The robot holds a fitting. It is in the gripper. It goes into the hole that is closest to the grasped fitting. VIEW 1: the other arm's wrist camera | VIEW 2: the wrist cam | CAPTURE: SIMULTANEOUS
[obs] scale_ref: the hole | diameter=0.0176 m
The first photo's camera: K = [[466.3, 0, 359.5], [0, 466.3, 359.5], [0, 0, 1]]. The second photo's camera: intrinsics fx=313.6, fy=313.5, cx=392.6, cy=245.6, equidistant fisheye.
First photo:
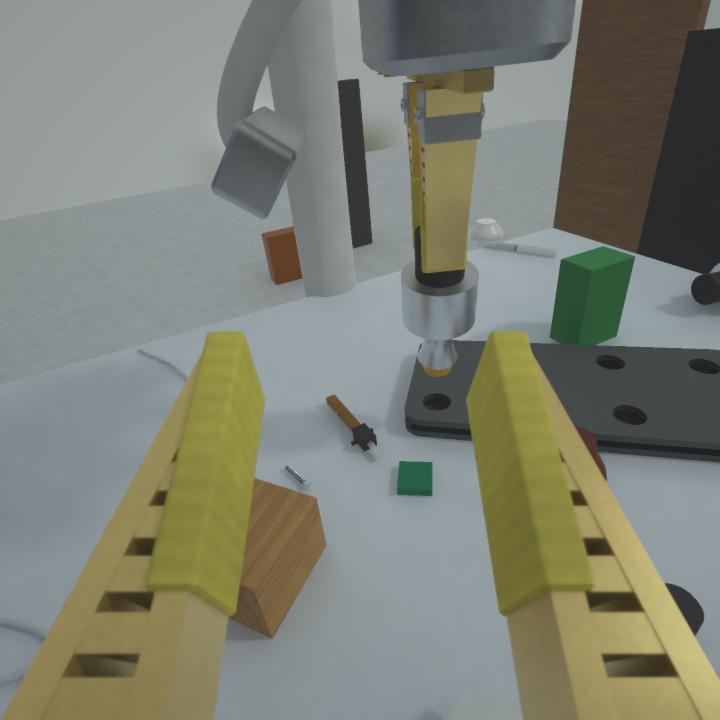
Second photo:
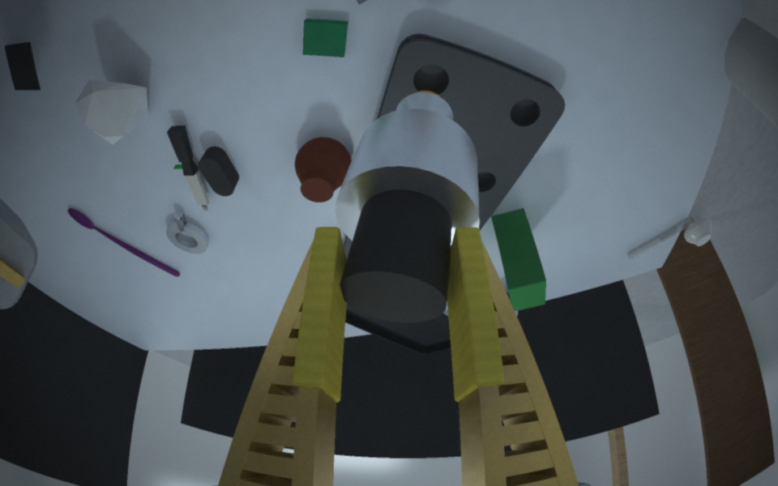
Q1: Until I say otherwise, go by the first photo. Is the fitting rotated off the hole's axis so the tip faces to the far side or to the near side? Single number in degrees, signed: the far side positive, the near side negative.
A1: +9

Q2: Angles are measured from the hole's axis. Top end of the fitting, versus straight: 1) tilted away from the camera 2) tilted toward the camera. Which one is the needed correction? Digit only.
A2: 1

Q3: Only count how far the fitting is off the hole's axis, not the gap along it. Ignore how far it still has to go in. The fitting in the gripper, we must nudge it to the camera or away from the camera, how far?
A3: Away from the camera, 5.1 mm.

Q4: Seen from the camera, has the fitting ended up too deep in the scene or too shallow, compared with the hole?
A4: Too shallow

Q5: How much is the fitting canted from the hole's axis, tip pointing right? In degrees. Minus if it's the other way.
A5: -1

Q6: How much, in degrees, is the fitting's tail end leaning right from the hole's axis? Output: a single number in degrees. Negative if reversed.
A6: +1

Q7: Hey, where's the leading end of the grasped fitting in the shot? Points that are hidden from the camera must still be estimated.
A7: (437, 367)

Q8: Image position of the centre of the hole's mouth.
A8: (436, 401)

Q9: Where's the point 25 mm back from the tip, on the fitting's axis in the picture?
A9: (437, 334)

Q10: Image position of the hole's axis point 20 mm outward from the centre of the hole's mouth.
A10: (436, 375)

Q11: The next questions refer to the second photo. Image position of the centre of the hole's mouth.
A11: (431, 80)

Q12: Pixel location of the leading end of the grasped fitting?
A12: (425, 107)

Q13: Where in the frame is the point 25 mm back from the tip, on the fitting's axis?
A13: (420, 140)

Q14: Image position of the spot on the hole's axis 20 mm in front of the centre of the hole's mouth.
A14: (435, 98)

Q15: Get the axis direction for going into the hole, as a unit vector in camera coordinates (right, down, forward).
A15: [0.00, -0.81, 0.59]

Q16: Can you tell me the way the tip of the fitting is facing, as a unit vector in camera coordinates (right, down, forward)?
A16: [0.16, -0.80, 0.58]

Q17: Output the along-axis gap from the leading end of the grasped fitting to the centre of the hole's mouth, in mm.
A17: 29.4

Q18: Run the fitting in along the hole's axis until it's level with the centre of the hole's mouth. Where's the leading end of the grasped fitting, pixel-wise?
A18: (420, 79)

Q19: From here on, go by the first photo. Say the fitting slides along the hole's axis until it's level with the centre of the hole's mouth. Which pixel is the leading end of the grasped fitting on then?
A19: (437, 406)
